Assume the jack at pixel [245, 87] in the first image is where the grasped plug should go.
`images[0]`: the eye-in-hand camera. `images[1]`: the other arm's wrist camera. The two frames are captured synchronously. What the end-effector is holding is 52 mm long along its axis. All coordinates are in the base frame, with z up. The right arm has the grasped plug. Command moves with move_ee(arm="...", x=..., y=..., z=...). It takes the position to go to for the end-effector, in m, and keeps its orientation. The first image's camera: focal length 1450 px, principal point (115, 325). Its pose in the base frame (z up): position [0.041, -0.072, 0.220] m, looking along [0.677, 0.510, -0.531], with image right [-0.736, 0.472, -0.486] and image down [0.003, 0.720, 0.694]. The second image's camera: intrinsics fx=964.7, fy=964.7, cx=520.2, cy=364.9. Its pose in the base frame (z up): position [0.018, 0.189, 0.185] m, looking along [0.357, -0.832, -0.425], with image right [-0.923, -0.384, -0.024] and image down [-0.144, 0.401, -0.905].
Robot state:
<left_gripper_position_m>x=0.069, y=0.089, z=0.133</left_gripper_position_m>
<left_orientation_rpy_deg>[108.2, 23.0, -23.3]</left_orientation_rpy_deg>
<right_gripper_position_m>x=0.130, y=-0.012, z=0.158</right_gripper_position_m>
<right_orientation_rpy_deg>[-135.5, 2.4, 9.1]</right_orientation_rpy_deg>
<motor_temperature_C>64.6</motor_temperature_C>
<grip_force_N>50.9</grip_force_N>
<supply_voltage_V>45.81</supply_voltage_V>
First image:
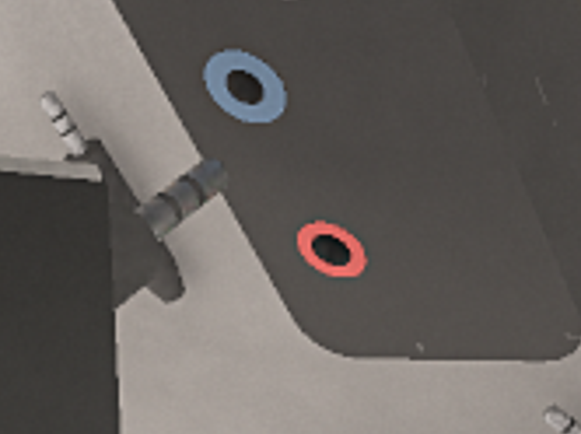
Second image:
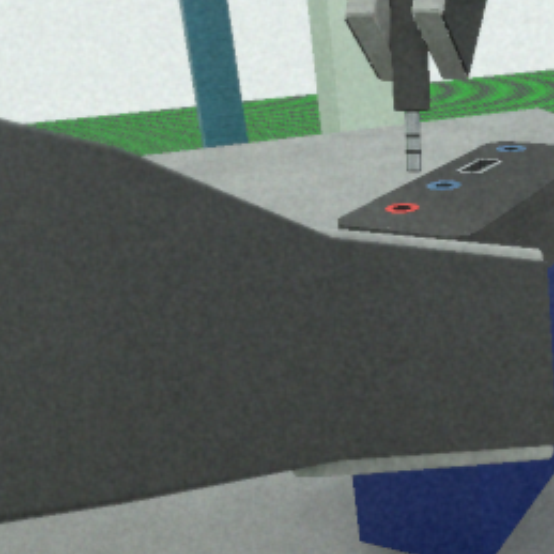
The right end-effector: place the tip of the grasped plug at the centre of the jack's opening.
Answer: move_ee(arm="right", x=0.126, y=-0.018, z=0.154)
